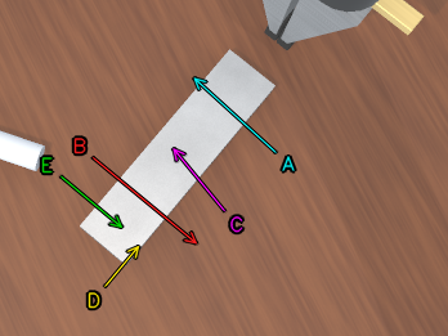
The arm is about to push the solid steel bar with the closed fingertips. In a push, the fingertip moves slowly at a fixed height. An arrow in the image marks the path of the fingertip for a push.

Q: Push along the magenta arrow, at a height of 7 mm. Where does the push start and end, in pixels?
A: From (224, 210) to (174, 149)

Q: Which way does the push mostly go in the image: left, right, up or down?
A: up

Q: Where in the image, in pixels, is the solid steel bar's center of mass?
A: (178, 156)

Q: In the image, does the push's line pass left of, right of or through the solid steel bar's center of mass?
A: Through it

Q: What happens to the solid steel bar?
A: It slides along with almost no turn.
